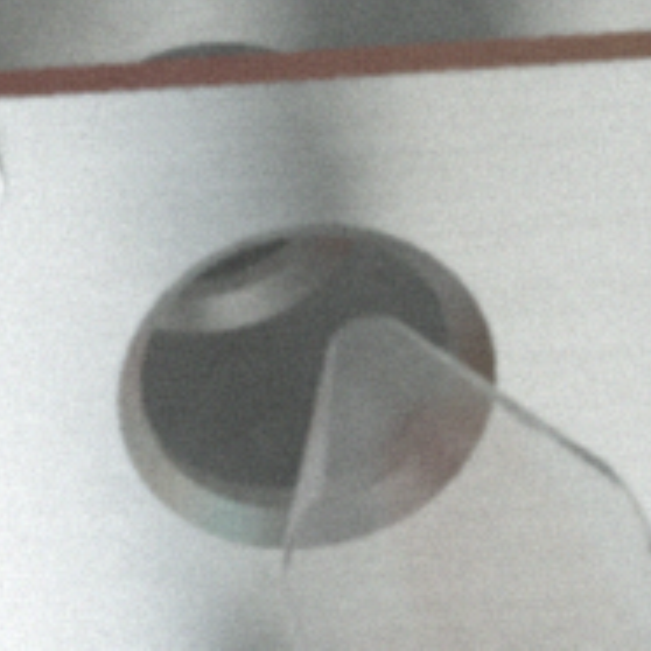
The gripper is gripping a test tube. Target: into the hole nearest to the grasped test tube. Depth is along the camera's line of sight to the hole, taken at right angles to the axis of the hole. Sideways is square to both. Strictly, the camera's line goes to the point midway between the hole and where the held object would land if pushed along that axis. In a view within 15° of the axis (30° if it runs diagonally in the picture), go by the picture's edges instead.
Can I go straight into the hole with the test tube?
No. Tilt the test tube's rear end 4 deg right and 8 deg towards the camera, pivoting on its tip. Move the test tube 5.0 mm left and 4.6 mm away from the camera. Then guide it straight in.
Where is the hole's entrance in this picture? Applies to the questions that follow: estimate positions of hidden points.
(306, 391)
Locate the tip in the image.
(369, 347)
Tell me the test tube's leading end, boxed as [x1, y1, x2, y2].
[328, 315, 410, 378]
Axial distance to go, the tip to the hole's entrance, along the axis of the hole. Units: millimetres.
4.8 mm
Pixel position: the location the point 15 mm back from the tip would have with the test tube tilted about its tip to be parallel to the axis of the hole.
(443, 481)
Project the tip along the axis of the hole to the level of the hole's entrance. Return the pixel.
(348, 309)
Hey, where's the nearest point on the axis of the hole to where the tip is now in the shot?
(326, 431)
